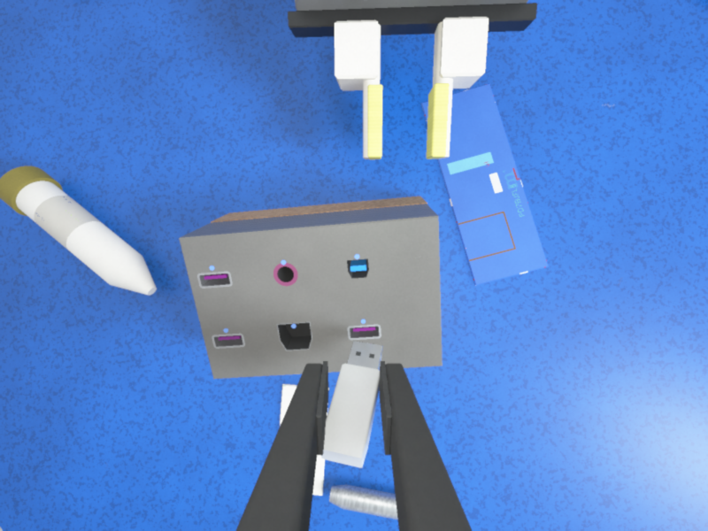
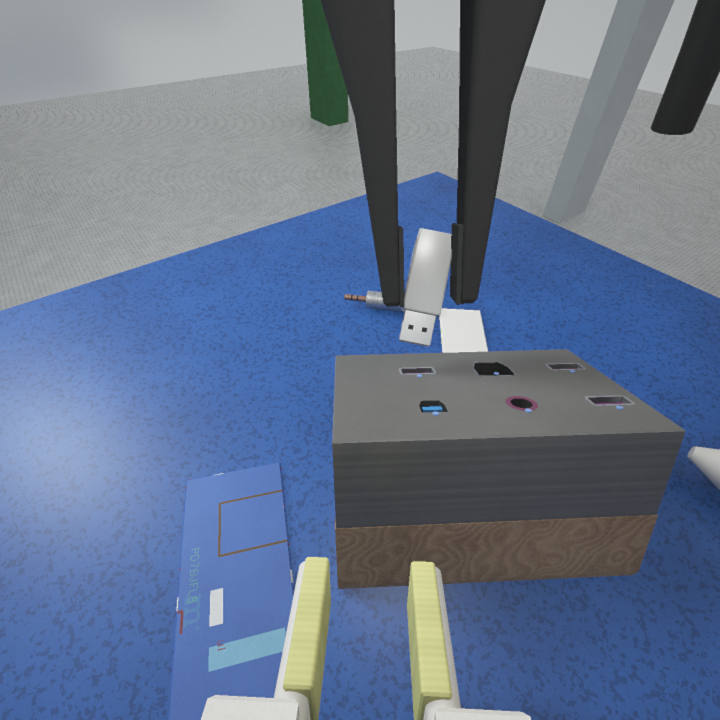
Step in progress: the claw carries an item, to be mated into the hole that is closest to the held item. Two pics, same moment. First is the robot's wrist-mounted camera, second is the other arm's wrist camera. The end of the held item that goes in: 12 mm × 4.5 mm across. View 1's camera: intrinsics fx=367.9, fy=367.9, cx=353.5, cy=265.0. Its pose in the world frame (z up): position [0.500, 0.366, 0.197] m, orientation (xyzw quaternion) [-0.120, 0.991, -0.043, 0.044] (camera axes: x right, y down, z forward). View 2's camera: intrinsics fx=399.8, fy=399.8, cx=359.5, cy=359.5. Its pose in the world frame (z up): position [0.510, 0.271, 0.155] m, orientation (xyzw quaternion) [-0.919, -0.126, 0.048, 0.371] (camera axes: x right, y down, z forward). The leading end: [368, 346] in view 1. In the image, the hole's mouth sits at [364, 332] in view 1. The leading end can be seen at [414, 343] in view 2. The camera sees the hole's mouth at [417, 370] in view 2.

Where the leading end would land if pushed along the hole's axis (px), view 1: [368, 332]

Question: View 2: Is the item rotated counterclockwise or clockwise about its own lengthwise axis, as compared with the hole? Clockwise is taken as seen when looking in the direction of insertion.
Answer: Clockwise
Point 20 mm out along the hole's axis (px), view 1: [363, 357]
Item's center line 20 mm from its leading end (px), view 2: [424, 293]
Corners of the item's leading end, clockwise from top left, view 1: [353, 340], [383, 345], [383, 351], [353, 346]
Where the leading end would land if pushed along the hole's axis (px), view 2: [412, 370]

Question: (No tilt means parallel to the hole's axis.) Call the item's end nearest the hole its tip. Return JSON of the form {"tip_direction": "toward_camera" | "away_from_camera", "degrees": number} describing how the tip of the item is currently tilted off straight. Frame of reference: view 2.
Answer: {"tip_direction": "toward_camera", "degrees": 25.6}

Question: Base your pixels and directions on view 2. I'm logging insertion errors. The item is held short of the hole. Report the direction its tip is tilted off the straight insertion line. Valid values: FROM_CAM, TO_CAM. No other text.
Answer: TO_CAM
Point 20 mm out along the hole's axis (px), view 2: [419, 322]

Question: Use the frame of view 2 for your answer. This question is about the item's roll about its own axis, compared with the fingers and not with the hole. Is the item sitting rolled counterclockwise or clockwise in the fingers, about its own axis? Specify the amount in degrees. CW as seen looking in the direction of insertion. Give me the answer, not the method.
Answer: 2.8° counterclockwise
